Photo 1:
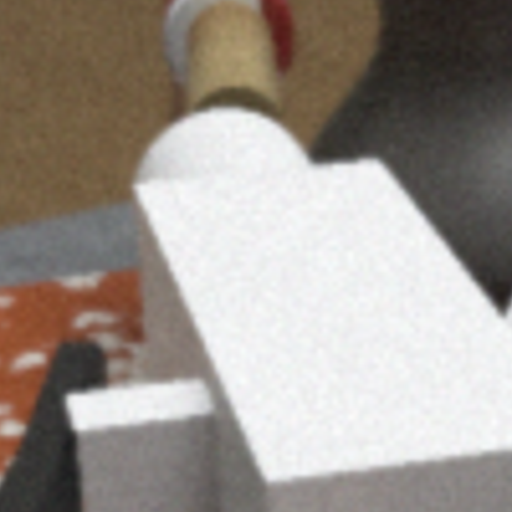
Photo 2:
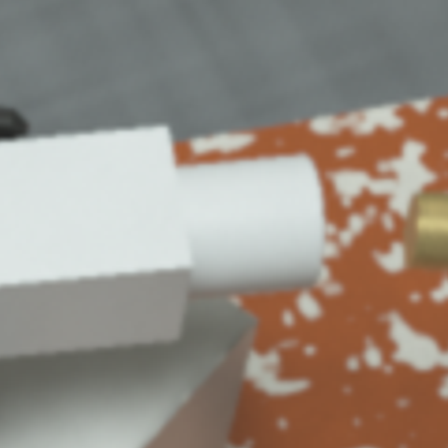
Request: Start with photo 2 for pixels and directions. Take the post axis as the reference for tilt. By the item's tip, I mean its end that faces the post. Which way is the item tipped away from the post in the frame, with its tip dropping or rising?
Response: rising

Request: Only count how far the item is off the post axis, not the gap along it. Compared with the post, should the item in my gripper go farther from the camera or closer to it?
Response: It should go closer to the camera.

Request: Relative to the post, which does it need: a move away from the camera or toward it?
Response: toward

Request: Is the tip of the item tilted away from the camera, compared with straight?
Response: Yes

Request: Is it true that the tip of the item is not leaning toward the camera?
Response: Yes

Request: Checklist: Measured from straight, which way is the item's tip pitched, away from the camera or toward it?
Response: The tip is pitched 6° away from the camera.
